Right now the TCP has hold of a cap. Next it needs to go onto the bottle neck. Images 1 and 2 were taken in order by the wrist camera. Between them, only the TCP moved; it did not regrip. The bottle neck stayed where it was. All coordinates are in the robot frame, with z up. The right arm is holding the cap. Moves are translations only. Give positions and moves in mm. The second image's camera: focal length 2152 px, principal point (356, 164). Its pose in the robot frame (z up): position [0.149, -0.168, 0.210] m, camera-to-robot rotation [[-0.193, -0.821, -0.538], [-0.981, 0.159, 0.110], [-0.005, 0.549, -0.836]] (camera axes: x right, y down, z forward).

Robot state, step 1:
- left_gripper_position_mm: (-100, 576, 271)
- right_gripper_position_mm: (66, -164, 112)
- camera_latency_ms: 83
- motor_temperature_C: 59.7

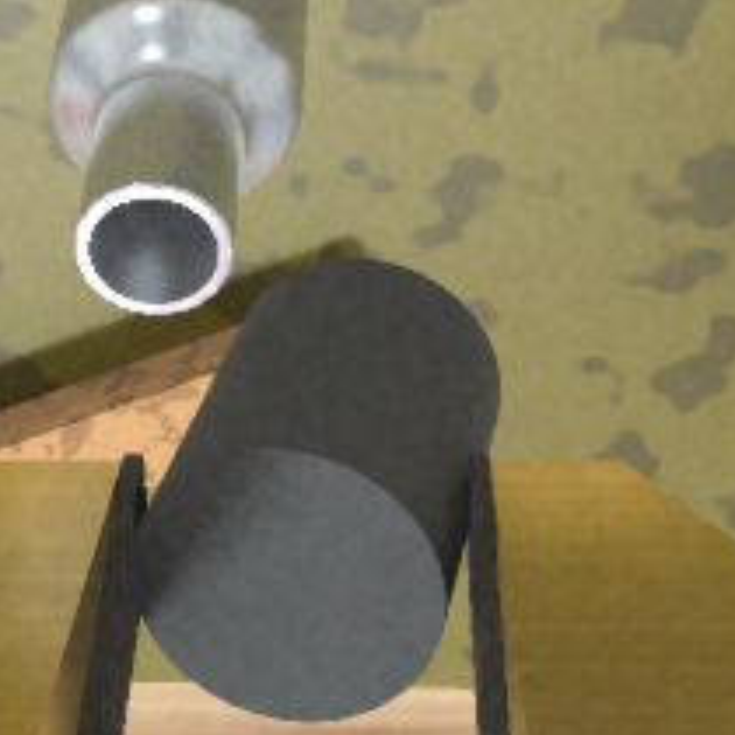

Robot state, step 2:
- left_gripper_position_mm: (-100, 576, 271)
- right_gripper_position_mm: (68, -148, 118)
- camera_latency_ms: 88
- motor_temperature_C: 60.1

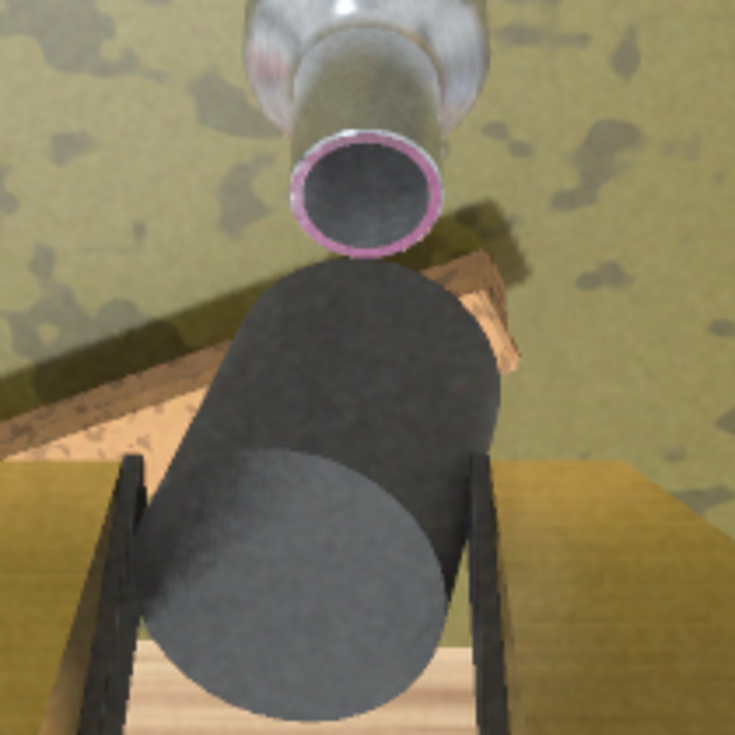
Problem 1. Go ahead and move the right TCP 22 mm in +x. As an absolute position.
(90, -148, 118)
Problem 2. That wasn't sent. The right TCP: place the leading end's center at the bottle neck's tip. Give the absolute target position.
(65, -147, 93)
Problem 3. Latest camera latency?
88 ms
